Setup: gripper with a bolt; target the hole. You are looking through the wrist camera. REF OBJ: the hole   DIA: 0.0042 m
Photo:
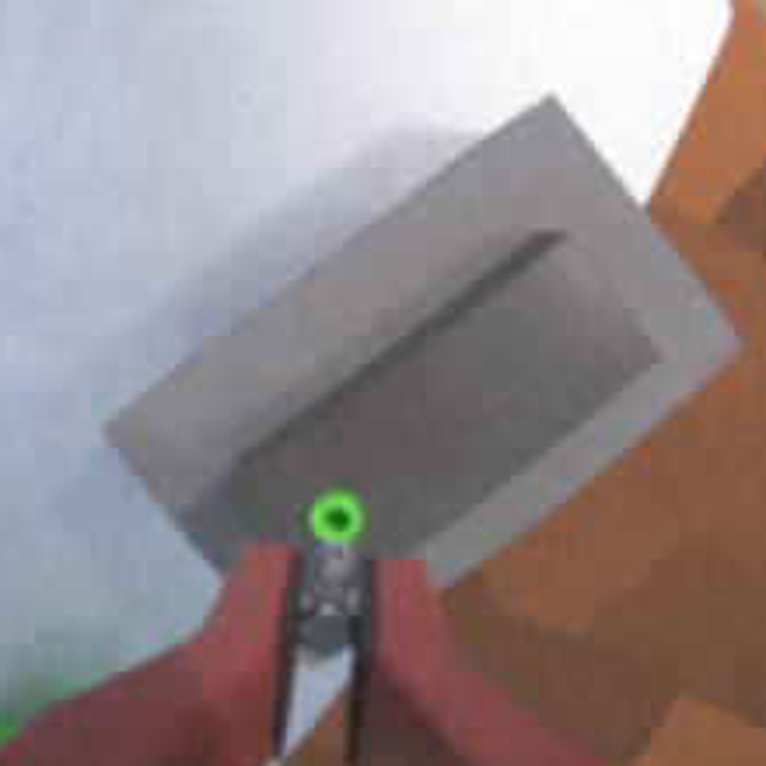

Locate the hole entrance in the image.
x=335, y=521
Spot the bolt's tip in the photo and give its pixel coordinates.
x=334, y=550
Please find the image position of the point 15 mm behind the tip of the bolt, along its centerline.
x=330, y=589
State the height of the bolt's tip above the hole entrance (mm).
11.9
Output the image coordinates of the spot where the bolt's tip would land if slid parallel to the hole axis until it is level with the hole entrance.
x=336, y=521
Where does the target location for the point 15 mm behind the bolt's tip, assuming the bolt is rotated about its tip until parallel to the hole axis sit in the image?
x=331, y=594
